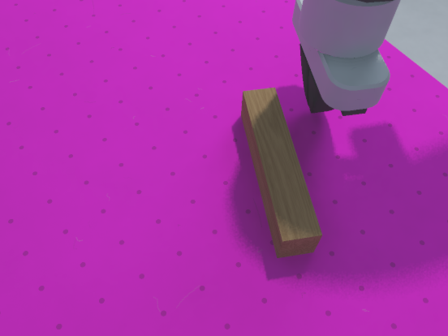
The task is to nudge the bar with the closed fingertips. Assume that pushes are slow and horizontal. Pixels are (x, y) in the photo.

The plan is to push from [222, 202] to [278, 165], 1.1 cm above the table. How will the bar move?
It slides along with almost no turn.

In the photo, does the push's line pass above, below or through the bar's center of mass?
Through it

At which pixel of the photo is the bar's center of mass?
[275, 166]

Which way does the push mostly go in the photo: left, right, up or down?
right
